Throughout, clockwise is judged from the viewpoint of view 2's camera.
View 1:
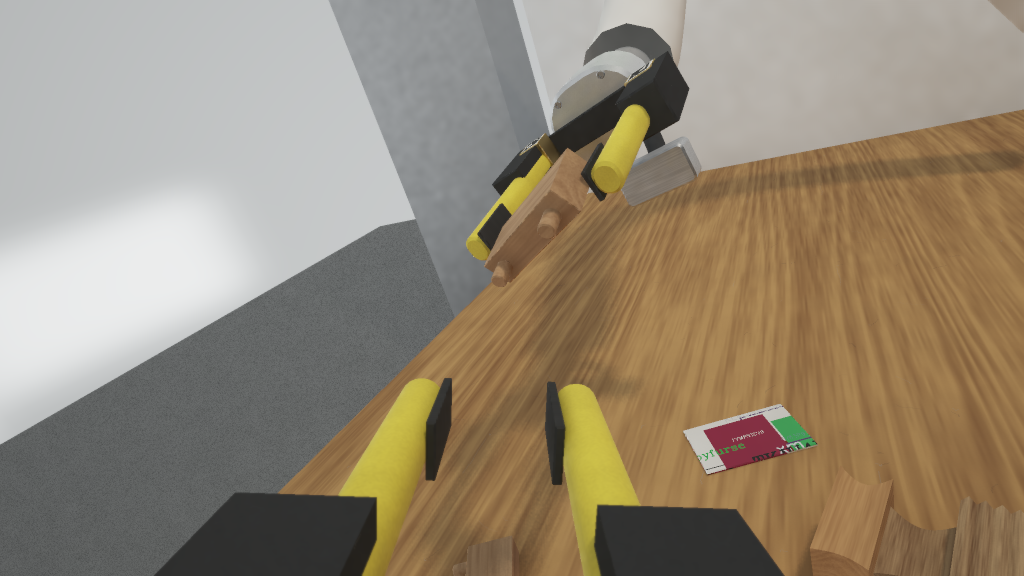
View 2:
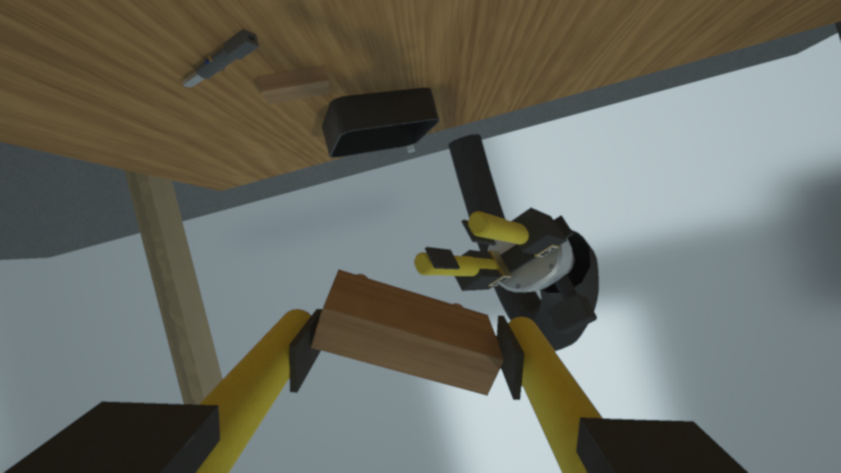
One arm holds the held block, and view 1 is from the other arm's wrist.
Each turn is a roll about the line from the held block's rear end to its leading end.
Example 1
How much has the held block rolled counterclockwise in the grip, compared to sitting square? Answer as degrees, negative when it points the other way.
-17

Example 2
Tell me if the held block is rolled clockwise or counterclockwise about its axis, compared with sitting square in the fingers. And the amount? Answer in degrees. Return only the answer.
17° clockwise
